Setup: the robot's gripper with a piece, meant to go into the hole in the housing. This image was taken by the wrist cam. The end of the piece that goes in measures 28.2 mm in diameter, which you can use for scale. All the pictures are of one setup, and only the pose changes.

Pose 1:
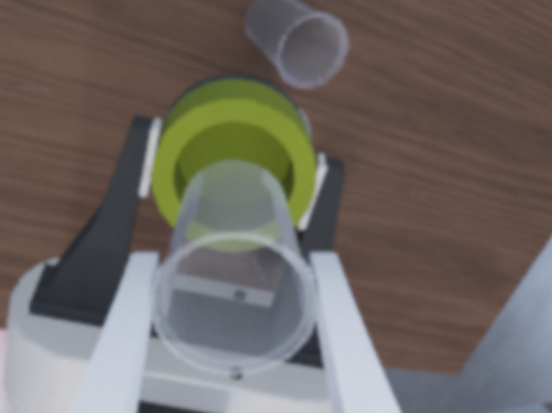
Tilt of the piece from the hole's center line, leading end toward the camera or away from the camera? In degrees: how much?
0°
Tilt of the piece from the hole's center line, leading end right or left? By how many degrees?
0°
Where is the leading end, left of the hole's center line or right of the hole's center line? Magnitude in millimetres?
0 mm

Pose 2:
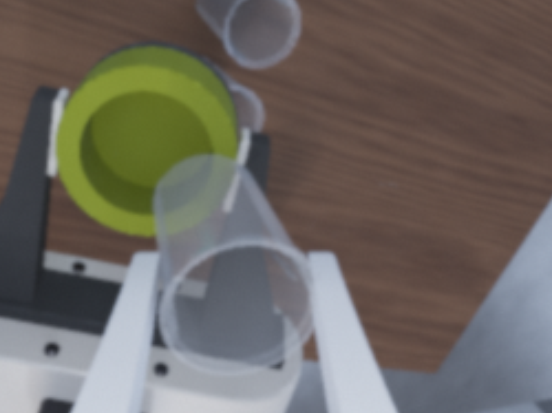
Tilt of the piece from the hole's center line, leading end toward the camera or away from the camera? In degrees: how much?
toward, 2°
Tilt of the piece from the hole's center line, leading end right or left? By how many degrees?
left, 12°
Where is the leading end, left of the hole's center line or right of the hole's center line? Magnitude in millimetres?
right, 18 mm

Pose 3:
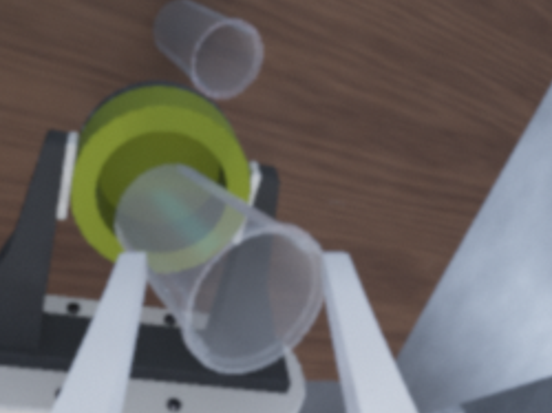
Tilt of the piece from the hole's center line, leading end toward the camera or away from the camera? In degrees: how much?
toward, 4°
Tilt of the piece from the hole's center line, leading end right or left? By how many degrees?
left, 21°

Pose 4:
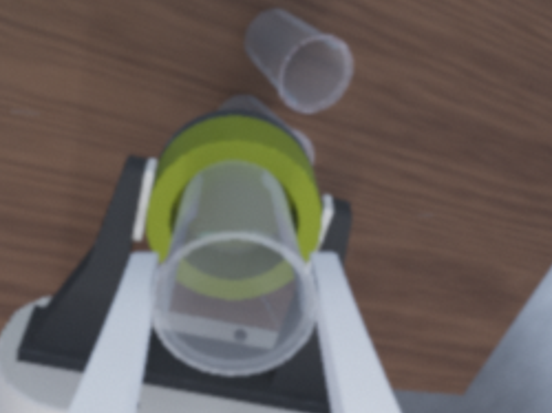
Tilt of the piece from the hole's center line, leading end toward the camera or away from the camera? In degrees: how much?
0°
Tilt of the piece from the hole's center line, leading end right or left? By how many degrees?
0°
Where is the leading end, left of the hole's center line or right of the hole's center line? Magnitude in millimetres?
0 mm

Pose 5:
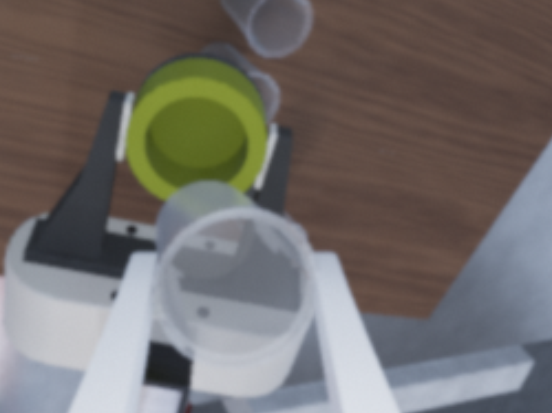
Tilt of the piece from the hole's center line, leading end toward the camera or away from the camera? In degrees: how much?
away, 17°
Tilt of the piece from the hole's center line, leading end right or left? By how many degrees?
left, 8°
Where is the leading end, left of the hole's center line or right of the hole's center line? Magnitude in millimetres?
right, 5 mm

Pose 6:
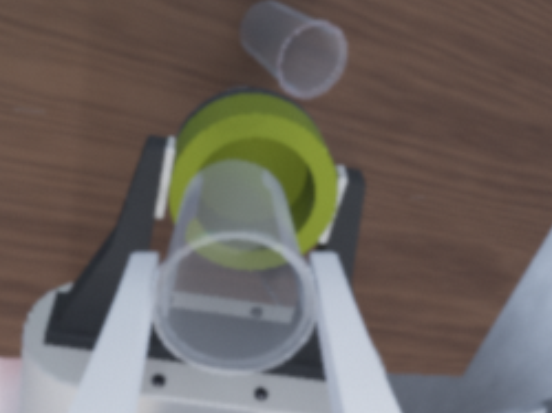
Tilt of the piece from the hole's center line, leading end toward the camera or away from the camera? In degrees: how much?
0°
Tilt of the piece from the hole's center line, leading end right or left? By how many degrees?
right, 3°
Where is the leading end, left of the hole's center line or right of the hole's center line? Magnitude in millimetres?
left, 6 mm
